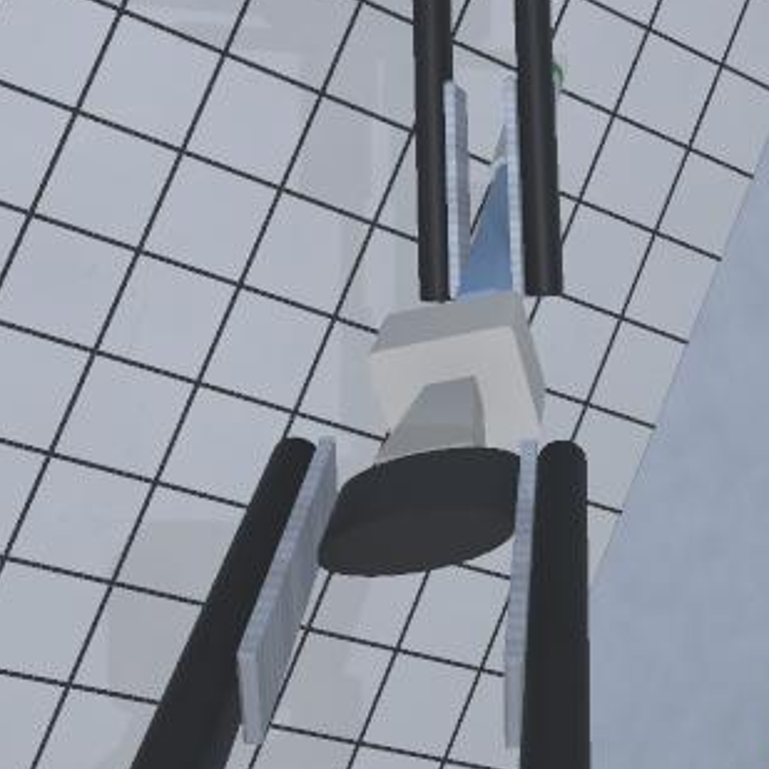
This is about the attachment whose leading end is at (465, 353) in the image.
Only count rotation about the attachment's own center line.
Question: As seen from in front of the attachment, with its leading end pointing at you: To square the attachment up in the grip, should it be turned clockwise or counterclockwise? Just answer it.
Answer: counterclockwise

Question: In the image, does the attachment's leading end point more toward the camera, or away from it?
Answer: away

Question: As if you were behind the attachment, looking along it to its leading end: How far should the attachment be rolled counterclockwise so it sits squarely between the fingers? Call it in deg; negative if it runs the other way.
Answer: -14
